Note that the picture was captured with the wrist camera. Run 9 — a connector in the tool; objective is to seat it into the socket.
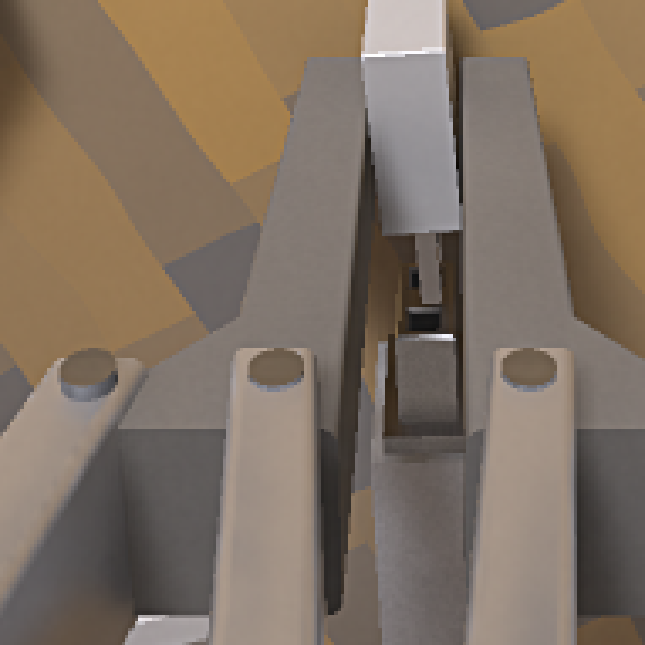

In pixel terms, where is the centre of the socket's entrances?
(425, 297)
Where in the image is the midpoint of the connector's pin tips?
(432, 276)
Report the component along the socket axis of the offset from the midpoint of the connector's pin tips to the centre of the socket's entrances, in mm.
4.1 mm
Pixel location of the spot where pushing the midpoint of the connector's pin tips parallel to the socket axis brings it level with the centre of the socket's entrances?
(434, 305)
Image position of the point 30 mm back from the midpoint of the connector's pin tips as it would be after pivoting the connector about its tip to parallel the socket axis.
(423, 52)
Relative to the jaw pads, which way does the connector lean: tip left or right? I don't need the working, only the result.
Right
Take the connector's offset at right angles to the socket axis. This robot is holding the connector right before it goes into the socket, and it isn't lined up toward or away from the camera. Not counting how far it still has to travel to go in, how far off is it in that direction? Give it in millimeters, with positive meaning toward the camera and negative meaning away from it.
+1.6 mm
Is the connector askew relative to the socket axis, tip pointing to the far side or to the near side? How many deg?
Near side, 1°
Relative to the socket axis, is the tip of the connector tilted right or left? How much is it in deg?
Right, 3°
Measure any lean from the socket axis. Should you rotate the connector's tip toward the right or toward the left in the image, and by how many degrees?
Toward the left, 3°
